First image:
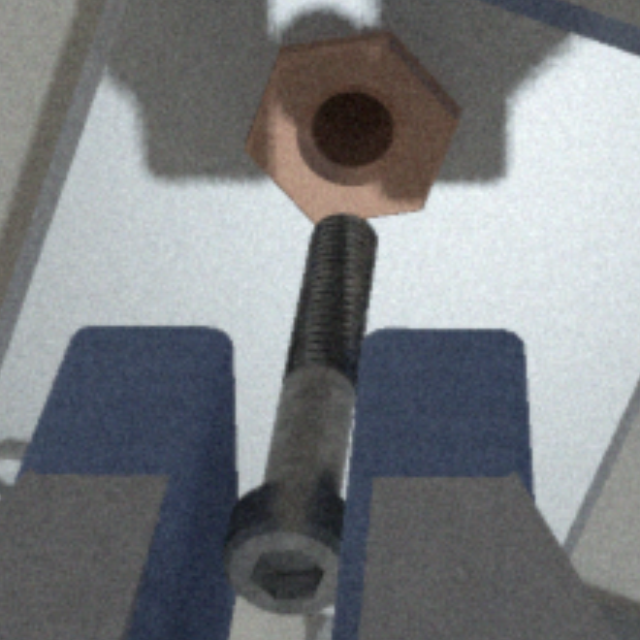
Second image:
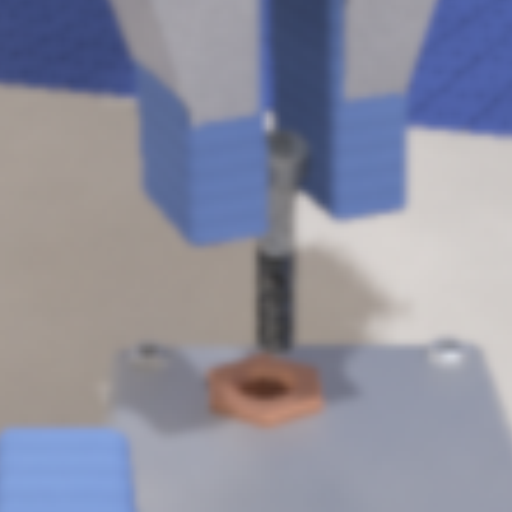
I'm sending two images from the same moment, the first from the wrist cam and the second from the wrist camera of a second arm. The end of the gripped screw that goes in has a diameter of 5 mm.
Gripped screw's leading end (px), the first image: (344, 238)
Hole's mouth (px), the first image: (351, 135)
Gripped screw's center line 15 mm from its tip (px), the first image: (319, 388)
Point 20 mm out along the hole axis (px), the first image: (333, 268)
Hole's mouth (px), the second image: (264, 382)
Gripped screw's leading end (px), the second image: (275, 343)
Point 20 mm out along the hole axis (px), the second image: (259, 243)
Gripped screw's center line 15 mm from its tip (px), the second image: (275, 247)
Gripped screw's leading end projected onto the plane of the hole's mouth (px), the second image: (276, 399)
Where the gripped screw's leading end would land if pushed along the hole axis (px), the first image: (351, 187)

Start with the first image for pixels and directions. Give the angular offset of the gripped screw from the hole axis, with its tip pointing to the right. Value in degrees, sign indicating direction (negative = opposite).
+1

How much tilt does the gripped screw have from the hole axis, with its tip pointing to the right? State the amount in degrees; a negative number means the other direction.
+1

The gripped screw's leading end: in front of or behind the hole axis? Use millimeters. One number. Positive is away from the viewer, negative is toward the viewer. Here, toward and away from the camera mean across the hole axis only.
+4.3

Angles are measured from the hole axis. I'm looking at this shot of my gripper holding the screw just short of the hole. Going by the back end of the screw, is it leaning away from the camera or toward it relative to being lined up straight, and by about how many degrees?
Away from the camera, 11°

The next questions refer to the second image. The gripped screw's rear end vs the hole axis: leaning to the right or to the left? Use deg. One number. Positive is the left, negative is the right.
-1

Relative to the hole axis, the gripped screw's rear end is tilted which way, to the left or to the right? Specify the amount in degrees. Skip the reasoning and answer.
1 deg right
